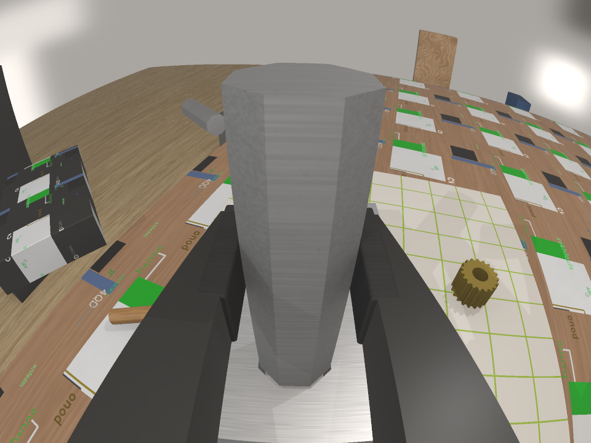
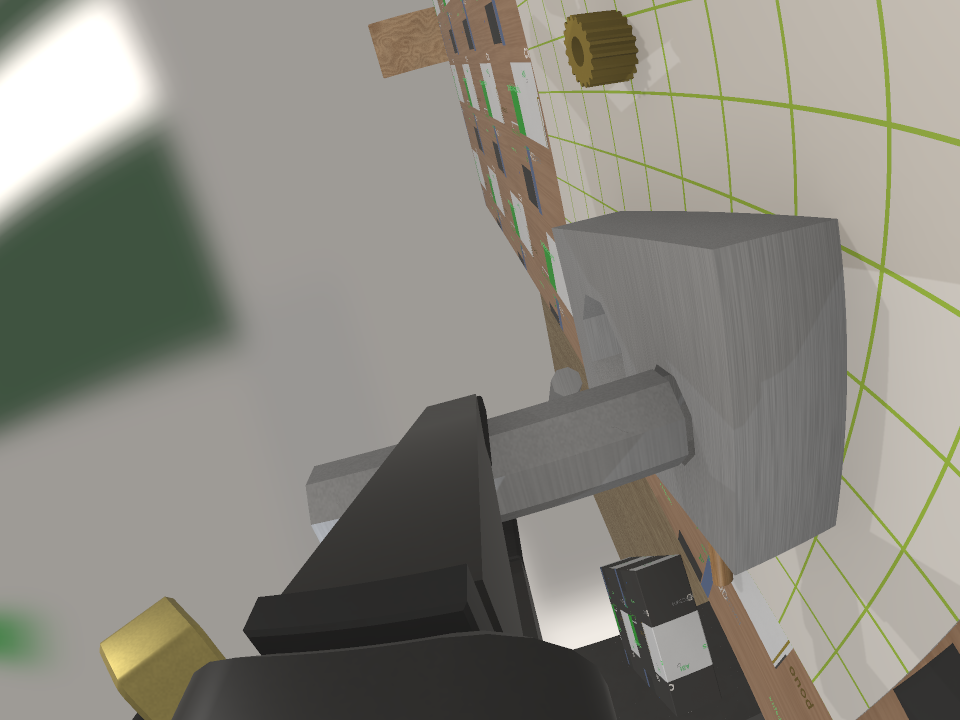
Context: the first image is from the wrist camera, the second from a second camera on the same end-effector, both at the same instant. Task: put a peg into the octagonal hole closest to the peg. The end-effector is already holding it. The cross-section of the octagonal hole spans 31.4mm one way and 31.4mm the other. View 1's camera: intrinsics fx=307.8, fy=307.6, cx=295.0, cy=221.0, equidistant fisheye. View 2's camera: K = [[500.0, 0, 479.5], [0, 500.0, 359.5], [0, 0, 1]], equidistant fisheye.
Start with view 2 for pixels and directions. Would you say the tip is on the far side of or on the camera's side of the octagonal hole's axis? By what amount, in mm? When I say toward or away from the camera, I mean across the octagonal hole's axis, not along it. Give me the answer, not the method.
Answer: camera's side, 1 mm
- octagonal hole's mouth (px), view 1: (294, 356)
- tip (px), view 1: (295, 355)
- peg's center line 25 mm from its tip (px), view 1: (296, 326)
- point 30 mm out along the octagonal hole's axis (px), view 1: (295, 320)
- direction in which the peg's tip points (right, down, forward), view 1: [-0.01, 0.77, 0.63]
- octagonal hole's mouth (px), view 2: (671, 415)
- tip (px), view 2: (666, 417)
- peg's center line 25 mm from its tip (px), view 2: (592, 441)
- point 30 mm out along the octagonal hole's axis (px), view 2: (583, 444)
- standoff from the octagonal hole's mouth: 2 mm
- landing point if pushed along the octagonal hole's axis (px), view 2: (672, 415)
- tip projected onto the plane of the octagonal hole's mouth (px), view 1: (295, 357)
